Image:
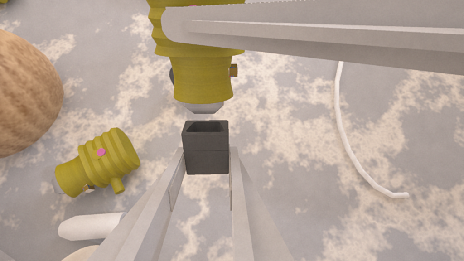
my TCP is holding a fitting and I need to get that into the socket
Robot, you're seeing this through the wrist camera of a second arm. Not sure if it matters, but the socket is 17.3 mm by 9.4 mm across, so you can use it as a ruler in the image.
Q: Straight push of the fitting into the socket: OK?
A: Yes. It's lined up and straight, so push it straight in.
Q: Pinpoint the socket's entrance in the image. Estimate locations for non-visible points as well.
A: [205, 126]
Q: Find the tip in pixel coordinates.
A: [204, 111]
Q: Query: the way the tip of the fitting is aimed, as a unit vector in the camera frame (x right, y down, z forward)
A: [0.00, 0.85, 0.52]
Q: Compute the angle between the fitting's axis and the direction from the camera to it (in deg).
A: 64 degrees
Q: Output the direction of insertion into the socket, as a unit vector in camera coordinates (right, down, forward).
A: [0.00, 0.85, 0.52]
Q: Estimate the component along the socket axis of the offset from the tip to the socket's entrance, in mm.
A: 8 mm
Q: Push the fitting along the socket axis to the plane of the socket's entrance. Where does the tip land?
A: [205, 126]
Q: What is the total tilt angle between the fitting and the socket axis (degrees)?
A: 0 degrees
